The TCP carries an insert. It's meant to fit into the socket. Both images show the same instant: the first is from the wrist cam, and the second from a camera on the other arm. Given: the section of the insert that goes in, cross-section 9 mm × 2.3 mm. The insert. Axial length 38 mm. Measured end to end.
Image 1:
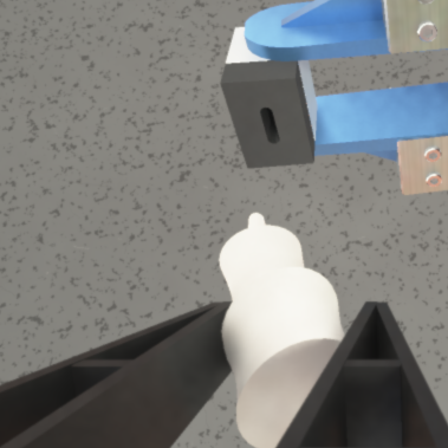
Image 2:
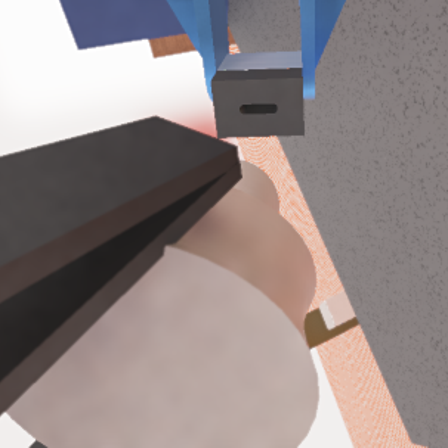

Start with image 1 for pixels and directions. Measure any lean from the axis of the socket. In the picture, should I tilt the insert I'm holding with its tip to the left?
No

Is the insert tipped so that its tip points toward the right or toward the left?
Its tip points toward the left.

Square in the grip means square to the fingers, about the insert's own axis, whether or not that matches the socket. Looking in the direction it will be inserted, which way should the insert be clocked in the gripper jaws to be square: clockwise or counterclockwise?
Counterclockwise

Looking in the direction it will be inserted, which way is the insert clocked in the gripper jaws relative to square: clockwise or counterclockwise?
Clockwise

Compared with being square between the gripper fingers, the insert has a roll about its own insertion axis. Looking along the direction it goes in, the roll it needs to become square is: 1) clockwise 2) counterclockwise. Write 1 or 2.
2

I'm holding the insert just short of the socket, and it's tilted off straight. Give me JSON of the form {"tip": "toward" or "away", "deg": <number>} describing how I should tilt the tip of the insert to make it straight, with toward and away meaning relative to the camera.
{"tip": "toward", "deg": 7.1}

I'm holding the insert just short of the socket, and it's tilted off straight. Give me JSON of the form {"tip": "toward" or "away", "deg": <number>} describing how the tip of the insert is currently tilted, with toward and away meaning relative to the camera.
{"tip": "away", "deg": 7.1}

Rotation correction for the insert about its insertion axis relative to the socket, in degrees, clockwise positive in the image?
-18.0
